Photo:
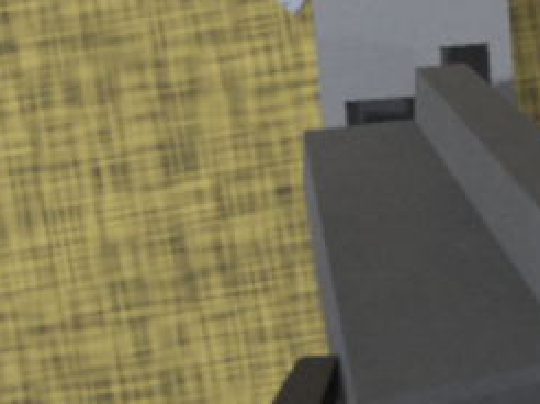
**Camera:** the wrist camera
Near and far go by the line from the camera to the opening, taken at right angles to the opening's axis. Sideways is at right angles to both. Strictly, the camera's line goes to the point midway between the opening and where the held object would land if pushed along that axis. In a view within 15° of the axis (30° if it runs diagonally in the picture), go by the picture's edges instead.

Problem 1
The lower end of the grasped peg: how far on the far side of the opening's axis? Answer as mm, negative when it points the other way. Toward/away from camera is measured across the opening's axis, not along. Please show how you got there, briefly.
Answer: Tip at [385, 149], opening at [420, 122]
Gap along the axis ≈ 19.9 mm
Pushed straight in, it lands at [396, 123]
Its miss has a component of 9.7 px farther from the camera
Scale that way ≈ 3.53 px/mm
Offset = 9.7 / 3.53 = 2.7 mm
Final answer: 2.7

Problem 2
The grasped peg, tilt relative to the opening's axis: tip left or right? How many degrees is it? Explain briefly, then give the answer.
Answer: Tip at [385, 149]
50 mm back along its center line: [428, 234]
If it were straight, that would be at [345, 244]
The difference has a component of 74.2 px right
At about 5.21 px/mm, that's 74.2 / 5.21 = 14.2 mm
Its tail end leans asin(14.2 / 50) = 16° that way, so its tip points left
Final answer: Left, 16 degrees

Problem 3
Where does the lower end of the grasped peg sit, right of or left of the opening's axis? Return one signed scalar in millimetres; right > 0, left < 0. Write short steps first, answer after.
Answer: Tip at [385, 149], opening at [420, 122]
Gap along the axis ≈ 19.9 mm
Pushed straight in, it lands at [396, 123]
Its miss has a component of 21.6 px left
Scale that way ≈ 3.53 px/mm
Offset = 21.6 / 3.53 = 6.1 mm
Final answer: -6.1

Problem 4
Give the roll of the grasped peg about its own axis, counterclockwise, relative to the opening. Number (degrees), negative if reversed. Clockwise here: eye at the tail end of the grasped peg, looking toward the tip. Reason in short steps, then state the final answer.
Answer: Across its tip, its midline runs from [307, 157] to [459, 141]
Matched to the opening, that would run from [308, 163] to [459, 135]
So it's rolled about 4° clockwise
Final answer: -4

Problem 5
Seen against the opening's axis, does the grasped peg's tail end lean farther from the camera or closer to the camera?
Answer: Closer

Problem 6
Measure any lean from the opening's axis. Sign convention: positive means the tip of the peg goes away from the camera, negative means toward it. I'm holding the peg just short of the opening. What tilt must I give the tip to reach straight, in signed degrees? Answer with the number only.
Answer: -7
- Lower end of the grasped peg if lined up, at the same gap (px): [412, 147]
